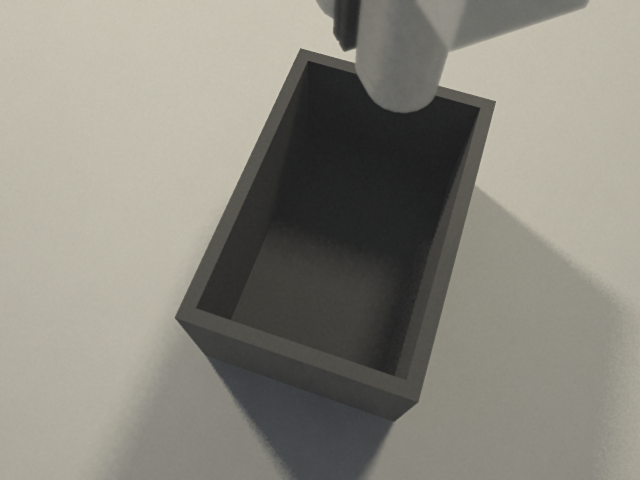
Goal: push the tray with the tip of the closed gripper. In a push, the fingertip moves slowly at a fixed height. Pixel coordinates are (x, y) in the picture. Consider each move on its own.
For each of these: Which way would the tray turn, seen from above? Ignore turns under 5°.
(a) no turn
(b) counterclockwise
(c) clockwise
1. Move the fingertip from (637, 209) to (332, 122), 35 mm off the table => b
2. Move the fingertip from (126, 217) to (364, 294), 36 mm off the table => b
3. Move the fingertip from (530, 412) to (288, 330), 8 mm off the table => c
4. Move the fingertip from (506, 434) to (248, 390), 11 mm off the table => c
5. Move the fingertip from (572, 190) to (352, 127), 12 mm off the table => b
